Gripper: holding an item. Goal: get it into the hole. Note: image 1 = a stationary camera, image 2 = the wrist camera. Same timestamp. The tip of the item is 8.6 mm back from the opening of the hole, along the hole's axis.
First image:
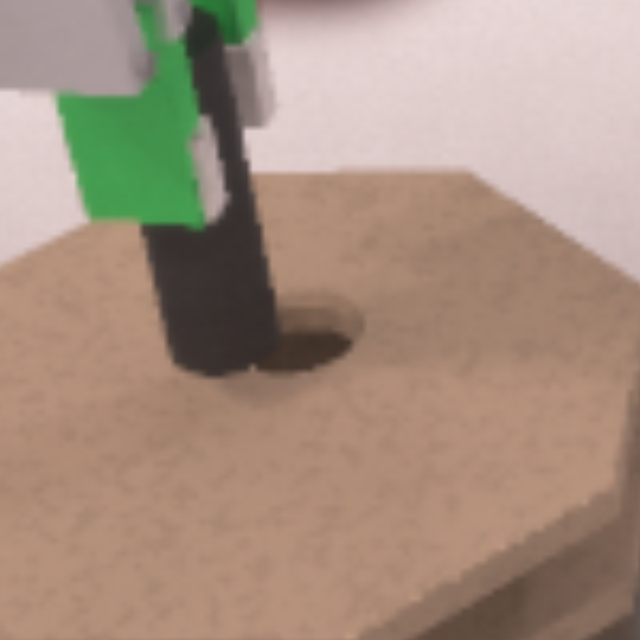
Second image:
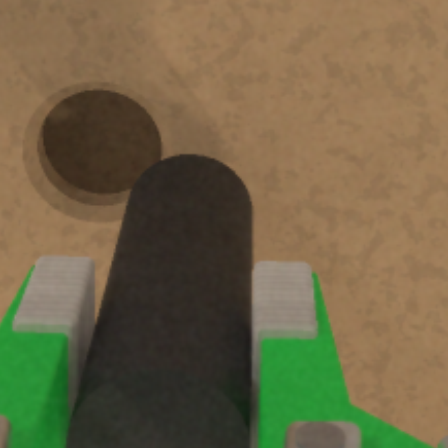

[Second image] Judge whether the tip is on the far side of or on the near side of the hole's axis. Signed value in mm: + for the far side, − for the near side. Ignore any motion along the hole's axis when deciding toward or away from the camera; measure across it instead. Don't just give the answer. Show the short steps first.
The second image: tip at (189, 212), hole at (98, 153)
The first image: tip at (225, 341), hole at (295, 331)
Let g be the gap along the axis, d the offset away from the second image's camera, and s the offset to the right in the second image
s ≈ 15.8 mm
In the second image it looks 4.1 mm out along the axis: 0.38 g + 0.92 d - 0.1 s = 4.1
In the first image it looks 0.5 mm out along the axis: 0.81 g + 0.35 d - 0.47 s = 0.5
Solving: g = 8.7 mm, d = 2.6 mm
Answer: 2.6
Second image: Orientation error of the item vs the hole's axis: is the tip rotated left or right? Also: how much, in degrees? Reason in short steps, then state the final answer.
Tip at (189, 212)
50 mm back along its center line: (165, 397)
If it were straight, that would be at (165, 397)
The difference has a component of 0.0 px right
At about 8.99 px/mm, that's 0.0 / 8.99 = 0.0 mm
Its back end leans asin(0.0 / 50) = 0° that way
Answer: 0 degrees
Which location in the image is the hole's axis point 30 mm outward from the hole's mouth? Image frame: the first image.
(266, 186)
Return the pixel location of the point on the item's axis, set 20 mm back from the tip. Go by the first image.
(204, 243)
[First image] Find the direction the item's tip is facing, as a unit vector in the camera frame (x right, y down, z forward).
[0.09, 0.77, 0.63]
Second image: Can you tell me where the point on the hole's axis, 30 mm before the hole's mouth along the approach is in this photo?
(69, 235)
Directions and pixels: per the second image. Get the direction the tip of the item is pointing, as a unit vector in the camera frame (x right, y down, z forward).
[-0.01, -0.25, 0.97]
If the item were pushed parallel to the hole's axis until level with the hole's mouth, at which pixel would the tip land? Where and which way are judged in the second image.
(192, 190)
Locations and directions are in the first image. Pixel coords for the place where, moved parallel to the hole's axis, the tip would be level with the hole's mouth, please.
(234, 382)
